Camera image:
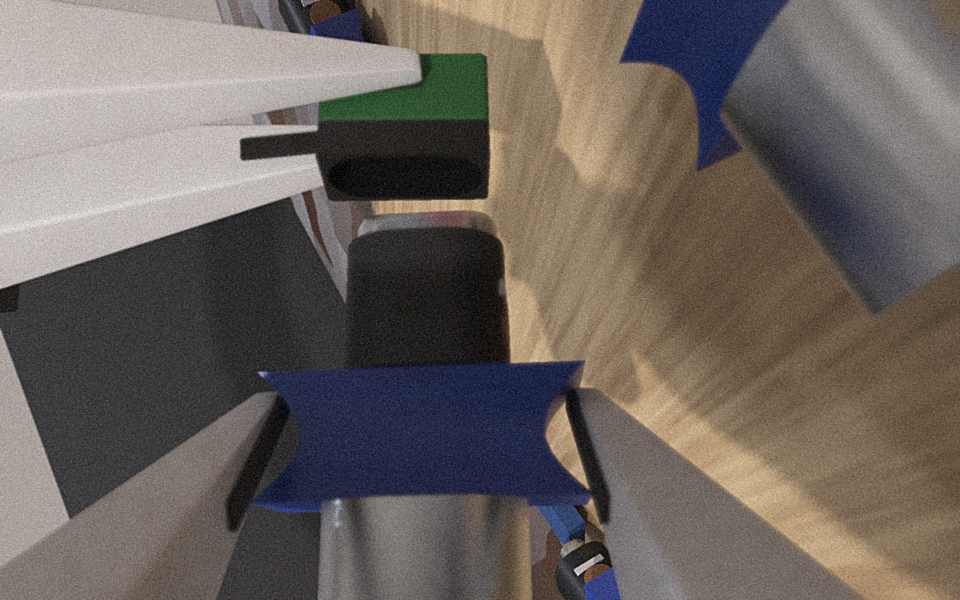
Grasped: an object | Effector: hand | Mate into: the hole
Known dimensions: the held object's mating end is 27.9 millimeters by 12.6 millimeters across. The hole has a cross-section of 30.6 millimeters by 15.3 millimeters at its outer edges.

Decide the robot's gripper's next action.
Swing the object's tail end 4° nearer to the camera, pivoting on its tip. Turn it 5° clockwise, as seen from its tail end. Shift the object 4.4 mm to the left and 4.7 mm nearer to the camera. Then guide it straight in.
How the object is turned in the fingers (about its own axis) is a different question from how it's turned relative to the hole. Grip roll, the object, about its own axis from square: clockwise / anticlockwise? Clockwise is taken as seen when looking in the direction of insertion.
Anticlockwise
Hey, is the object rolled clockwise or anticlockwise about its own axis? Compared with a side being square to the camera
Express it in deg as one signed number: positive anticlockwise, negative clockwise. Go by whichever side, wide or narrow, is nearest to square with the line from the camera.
7
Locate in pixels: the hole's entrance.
x=405, y=178
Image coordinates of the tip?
x=427, y=224
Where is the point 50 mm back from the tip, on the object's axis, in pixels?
x=427, y=478
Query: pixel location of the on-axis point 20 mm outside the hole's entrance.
x=404, y=269
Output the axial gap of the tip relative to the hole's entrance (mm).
7.9 mm
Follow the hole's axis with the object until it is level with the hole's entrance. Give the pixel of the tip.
x=427, y=190
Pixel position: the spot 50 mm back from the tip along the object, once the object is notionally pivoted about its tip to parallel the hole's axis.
x=427, y=475
